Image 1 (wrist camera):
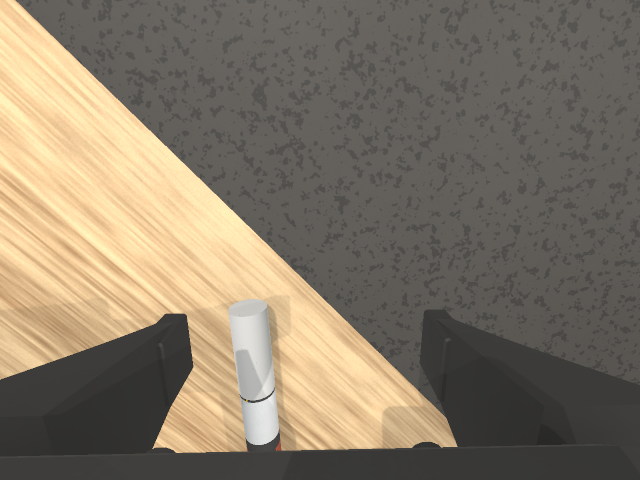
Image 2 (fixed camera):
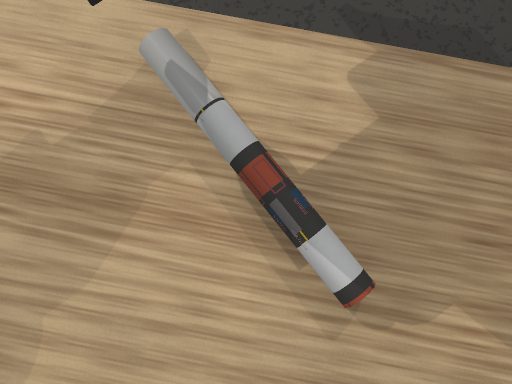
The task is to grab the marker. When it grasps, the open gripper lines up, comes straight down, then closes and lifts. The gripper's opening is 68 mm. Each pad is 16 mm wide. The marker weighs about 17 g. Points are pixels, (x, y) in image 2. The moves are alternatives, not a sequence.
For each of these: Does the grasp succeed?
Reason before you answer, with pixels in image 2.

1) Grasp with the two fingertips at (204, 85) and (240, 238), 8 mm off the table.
Way in: a finger hits the marker at (179, 69).
Answer: No

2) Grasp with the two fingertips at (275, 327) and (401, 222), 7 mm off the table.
Way in: clear.
The fingers overlap it by 9 mm from their tips.
Width at the pads: 15 mm
Once gripped, the pads press on it head-on.
Weight: about 17 g
Center of mass: (252, 162), 59 mm horizontally from the middle of where it's gripped
The pads can hold that.
Answer: Yes

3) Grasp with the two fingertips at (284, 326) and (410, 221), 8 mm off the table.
Way in: clear.
The fingers overlap it by 8 mm from their tips.
Width at the pads: 15 mm
Once gripped, the pads press on it about 5° from head-on.
Weight: about 17 g
Center of mass: (252, 162), 61 mm horizontally from the middle of where it's gripped
The pads can hold that.
Answer: Yes

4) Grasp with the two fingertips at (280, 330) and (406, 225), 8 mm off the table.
Way in: clear.
The fingers overlap it by 9 mm from their tips.
Width at the pads: 15 mm
Once gripped, the pads press on it head-on.
Weight: about 17 g
Center of mass: (252, 162), 61 mm horizontally from the middle of where it's gripped
The pads can hold that.
Answer: Yes

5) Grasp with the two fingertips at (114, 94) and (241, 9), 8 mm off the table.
Way in: clear.
The fingers overlap it by 9 mm from their tips.
Width at the pads: 16 mm
Once gripped, the pads press on it head-on.
Weight: about 17 g
Center of mass: (252, 162), 60 mm horizontally from the middle of where it's gripped
The pads can hold that.
Answer: Yes

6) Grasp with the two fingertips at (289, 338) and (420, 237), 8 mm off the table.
Way in: clear.
The fingers overlap it by 8 mm from their tips.
Width at the pads: 16 mm
Once gripped, the pads press on it about 5° from head-on.
Weight: about 17 g
Center of mass: (252, 162), 66 mm horizontally from the middle of where it's gripped
The pads can hold that.
Answer: Yes
